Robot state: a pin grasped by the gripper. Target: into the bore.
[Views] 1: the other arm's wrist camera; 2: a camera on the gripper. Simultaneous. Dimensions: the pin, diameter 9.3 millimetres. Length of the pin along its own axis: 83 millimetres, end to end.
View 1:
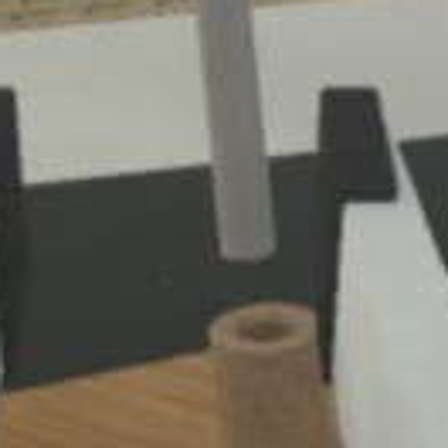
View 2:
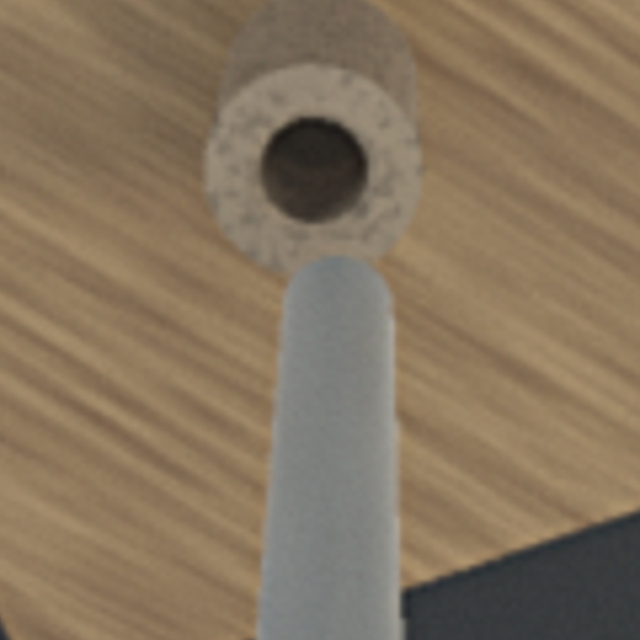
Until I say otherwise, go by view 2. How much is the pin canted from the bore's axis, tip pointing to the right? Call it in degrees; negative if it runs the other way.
0
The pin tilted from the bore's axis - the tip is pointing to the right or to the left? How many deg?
0°
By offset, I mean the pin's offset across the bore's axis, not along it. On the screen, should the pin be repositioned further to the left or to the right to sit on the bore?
It should be repositioned further to the left.
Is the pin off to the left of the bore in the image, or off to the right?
It's off to the right.
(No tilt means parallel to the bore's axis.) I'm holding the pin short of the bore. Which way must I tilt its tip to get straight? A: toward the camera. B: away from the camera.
B
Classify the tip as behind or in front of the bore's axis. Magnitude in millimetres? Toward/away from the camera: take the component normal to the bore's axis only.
behind, 8 mm
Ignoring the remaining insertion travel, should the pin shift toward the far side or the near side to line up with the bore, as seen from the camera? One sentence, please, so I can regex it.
It should shift toward the near side.
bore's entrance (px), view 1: (264, 327)
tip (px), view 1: (248, 250)
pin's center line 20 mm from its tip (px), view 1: (237, 139)
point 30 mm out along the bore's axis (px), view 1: (247, 160)
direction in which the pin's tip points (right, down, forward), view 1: [0.11, 0.97, 0.20]
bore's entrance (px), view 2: (313, 174)
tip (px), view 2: (337, 308)
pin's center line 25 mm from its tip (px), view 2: (334, 441)
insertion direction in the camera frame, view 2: [0.00, -0.48, 0.88]
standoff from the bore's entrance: 11 mm
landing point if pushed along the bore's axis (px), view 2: (339, 265)
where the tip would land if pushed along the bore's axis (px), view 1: (254, 307)
